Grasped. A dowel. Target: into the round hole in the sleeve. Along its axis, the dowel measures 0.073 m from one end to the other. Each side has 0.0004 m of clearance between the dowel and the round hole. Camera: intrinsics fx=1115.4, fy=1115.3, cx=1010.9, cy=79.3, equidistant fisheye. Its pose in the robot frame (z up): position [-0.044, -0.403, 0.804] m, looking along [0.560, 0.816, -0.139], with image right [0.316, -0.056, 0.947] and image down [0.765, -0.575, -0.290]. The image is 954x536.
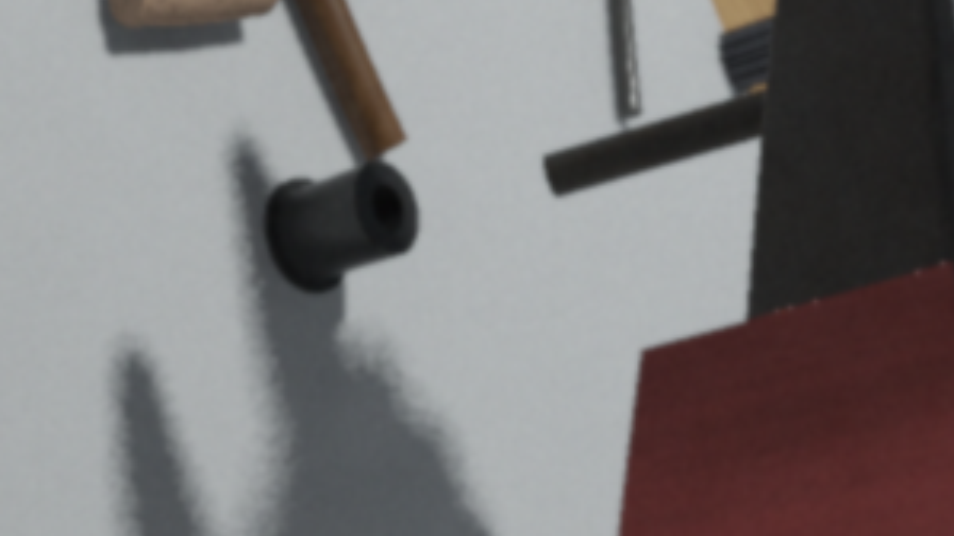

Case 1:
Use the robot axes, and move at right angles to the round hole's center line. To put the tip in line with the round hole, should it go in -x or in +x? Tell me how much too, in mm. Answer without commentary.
2.7 mm -x

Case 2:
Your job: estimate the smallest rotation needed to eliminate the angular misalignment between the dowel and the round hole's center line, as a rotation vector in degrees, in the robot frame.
[13, -10, 0]

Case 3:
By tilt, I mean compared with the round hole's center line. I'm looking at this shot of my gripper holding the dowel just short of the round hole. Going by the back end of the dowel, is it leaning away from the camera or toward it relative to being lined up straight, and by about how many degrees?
Away from the camera, 16°

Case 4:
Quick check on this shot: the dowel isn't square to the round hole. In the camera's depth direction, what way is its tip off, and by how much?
Toward the camera, 16°

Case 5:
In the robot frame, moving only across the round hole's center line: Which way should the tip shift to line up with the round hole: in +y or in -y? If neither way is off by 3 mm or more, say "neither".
neither

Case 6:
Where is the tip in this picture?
[551, 176]

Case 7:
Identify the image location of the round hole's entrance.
[389, 207]

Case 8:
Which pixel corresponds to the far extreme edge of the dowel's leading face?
[557, 173]

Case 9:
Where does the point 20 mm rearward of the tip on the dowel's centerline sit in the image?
[680, 137]

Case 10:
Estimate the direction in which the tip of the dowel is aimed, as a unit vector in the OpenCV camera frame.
[-0.95, 0.28, -0.14]

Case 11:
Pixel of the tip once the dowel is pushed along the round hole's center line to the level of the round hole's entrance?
[395, 227]

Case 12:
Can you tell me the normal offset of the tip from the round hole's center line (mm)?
3.3
